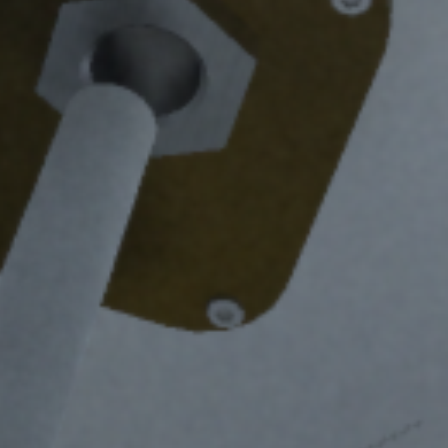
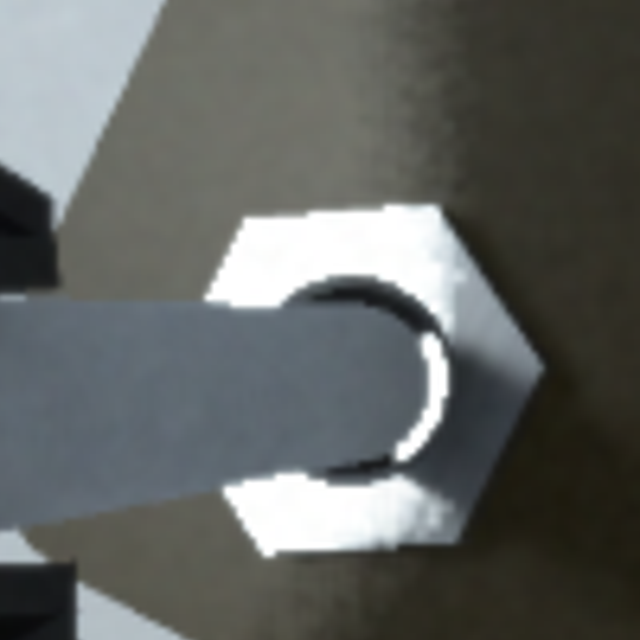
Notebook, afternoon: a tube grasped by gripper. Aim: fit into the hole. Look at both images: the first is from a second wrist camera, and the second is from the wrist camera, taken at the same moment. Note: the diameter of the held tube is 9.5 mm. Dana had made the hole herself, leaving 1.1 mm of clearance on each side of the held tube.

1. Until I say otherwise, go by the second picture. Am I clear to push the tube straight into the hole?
Not yet. Swing the tube's back end 3 deg to the left and 3 deg toward the top of the picture, pivoting on its tip. Shift the tube 2.3 mm to the left. Then push it straight in.
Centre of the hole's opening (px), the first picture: [144, 76]
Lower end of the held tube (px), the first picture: [110, 122]
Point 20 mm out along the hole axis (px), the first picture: [119, 195]
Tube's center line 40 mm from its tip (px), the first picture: [17, 379]
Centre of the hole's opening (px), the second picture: [348, 380]
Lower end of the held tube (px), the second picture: [353, 383]
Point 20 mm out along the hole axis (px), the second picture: [266, 367]
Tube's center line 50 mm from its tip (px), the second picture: [166, 399]
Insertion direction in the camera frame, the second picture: [0.38, 0.04, 0.92]
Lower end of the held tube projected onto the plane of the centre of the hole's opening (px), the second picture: [385, 388]
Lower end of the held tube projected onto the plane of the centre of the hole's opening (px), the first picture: [121, 74]
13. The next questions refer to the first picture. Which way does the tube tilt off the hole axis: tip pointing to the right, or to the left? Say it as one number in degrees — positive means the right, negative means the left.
4
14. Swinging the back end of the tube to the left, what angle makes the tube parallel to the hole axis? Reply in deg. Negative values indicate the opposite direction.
-4
